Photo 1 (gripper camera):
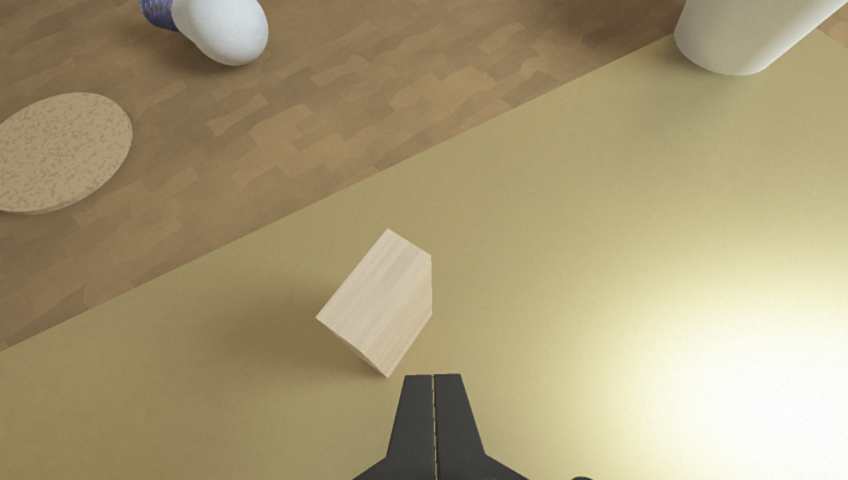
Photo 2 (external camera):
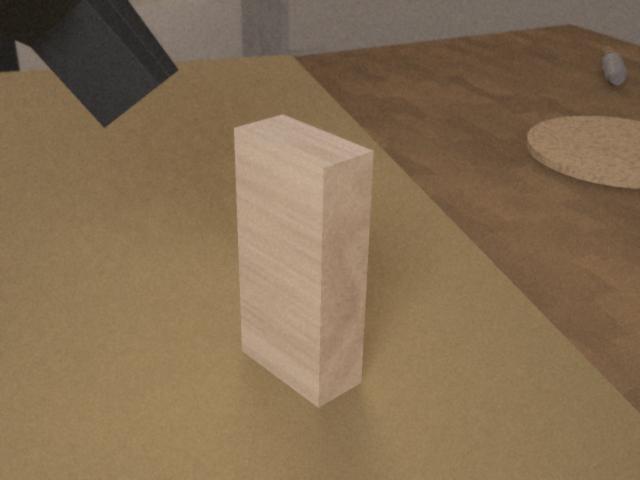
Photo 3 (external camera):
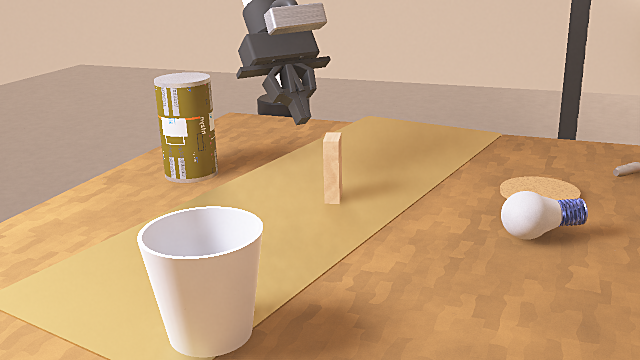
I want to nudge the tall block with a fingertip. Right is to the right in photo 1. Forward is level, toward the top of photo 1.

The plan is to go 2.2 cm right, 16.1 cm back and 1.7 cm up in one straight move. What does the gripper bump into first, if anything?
Nothing
